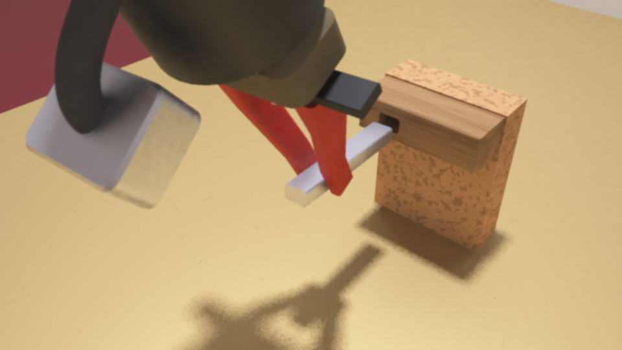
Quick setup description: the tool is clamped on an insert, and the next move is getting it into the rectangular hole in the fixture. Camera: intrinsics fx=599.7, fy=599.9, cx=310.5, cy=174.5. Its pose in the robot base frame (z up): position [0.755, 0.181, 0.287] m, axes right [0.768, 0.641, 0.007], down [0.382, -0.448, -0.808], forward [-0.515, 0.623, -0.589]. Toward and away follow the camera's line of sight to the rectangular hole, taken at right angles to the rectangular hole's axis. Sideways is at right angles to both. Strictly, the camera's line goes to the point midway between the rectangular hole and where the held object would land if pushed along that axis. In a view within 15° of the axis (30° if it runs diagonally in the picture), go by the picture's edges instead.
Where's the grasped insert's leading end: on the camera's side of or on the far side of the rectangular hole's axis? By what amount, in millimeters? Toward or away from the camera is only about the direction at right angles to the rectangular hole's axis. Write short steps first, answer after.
Tip at [381, 131], rectangular hole at [388, 123]
Gap along the axis ≈ 7.4 mm
Pushed straight in, it lands at [388, 127]
Its miss has a component of 2.6 px away from the camera
Scale that way ≈ 1.19 px/mm
Offset = 2.6 / 1.19 = 2.2 mm
Answer: 2.2 mm to the far side
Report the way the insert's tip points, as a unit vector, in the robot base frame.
[-0.03, 1.00, -0.02]
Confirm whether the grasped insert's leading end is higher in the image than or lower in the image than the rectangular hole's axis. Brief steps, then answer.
Tip at [381, 131], rectangular hole at [388, 123]
Gap along the axis ≈ 7.4 mm
Pushed straight in, it lands at [388, 127]
Its miss has a component of 3.0 px down in the image
Scale that way ≈ 1.61 px/mm
Offset = 3.0 / 1.61 = 1.9 mm
Answer: Lower
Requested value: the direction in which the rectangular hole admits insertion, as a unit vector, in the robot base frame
[0.00, 1.00, 0.00]
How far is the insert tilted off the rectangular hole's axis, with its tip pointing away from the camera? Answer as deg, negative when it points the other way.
2
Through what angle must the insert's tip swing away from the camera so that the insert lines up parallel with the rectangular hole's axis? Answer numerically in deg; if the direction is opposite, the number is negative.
-2
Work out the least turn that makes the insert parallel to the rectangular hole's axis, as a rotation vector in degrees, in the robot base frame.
[1, 0, -2]
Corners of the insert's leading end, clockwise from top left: [372, 121], [392, 128], [391, 142], [371, 135]
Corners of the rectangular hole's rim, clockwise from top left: [379, 111], [400, 120], [398, 134], [378, 126]
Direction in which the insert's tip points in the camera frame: [0.61, -0.44, 0.65]
